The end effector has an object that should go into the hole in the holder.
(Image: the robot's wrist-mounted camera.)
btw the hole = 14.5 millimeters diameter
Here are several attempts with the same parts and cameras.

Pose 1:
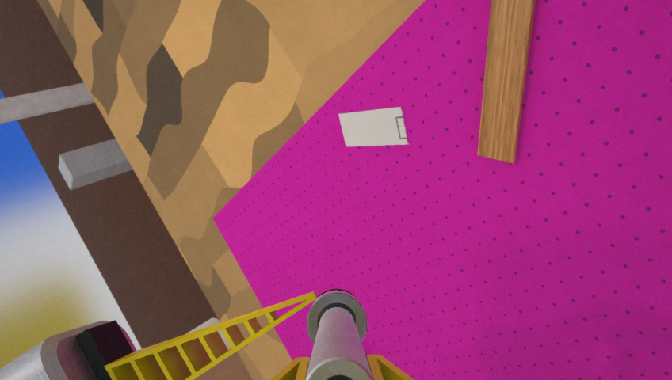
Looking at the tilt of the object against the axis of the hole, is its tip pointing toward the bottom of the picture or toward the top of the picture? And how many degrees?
0°
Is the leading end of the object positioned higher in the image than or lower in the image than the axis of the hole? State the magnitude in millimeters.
0 mm
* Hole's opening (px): (337, 323)
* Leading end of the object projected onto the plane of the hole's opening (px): (337, 323)

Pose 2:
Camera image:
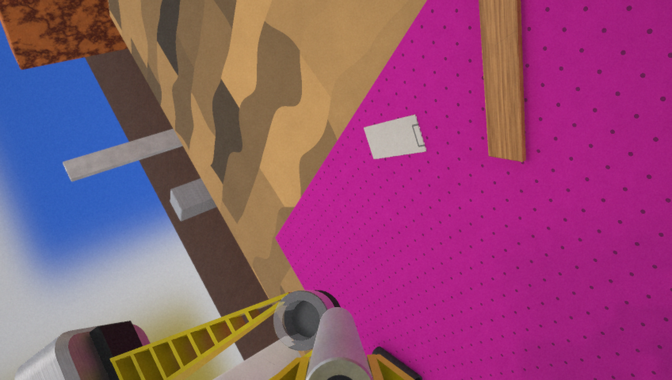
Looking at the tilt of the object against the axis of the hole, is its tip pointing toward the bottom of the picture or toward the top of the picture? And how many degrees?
3° up
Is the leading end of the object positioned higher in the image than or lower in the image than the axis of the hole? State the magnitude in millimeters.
1 mm lower
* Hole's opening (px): (300, 320)
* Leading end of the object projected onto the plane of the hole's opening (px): (341, 323)

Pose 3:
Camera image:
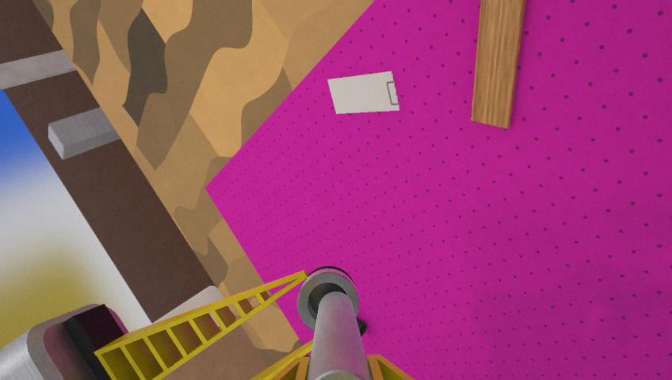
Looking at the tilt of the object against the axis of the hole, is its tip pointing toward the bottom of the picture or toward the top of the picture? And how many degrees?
0°
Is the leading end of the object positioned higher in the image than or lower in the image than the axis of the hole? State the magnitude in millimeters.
2 mm lower
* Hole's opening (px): (328, 303)
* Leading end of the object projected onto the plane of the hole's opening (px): (335, 309)

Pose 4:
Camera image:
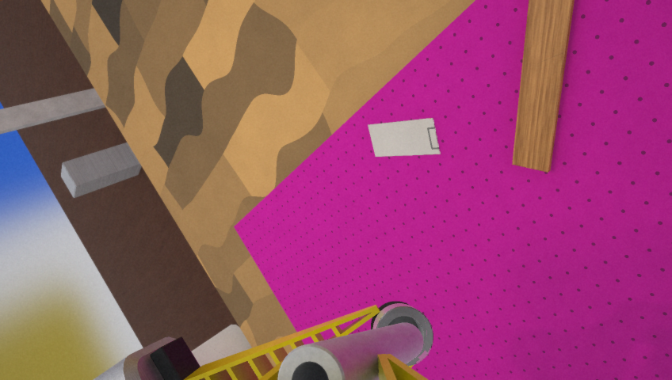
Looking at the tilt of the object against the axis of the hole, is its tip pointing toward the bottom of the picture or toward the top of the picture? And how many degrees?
4° down
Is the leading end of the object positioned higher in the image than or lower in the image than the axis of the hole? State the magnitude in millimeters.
1 mm higher
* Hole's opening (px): (404, 336)
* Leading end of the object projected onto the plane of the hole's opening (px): (398, 333)

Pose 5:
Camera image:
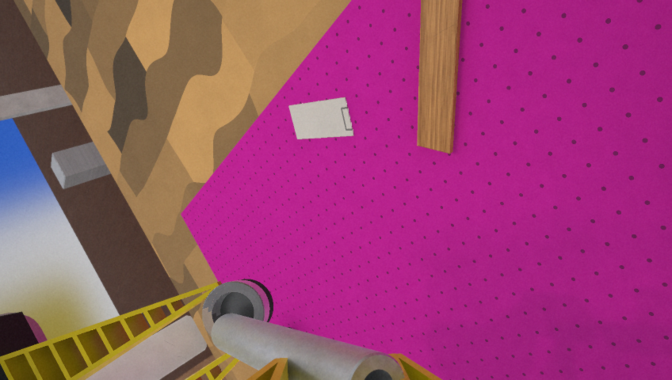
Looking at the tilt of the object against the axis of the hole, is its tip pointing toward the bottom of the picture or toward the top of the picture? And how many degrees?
1° down
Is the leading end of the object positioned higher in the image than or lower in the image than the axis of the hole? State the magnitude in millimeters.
5 mm lower
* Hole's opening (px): (233, 313)
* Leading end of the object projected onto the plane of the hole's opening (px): (233, 329)
